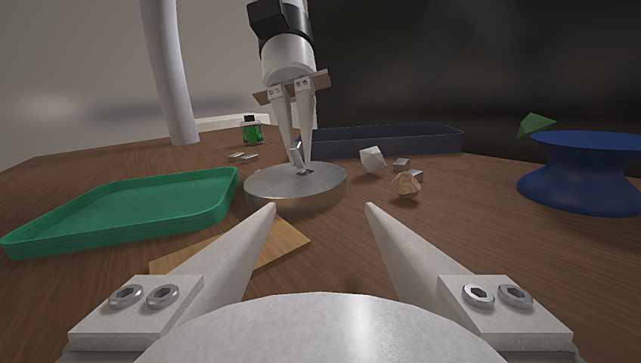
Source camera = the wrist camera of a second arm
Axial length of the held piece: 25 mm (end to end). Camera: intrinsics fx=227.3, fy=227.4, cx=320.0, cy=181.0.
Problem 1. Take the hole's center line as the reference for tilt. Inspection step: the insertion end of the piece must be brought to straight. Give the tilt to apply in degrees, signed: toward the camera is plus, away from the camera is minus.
13.3°
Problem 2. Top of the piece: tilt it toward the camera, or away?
Away
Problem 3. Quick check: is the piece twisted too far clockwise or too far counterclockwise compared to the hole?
counterclockwise
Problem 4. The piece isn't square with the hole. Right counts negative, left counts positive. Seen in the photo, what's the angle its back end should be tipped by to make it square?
-12.4°
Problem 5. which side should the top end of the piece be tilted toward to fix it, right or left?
right
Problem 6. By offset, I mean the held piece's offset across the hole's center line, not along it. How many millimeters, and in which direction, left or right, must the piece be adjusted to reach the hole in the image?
2.2 mm, right
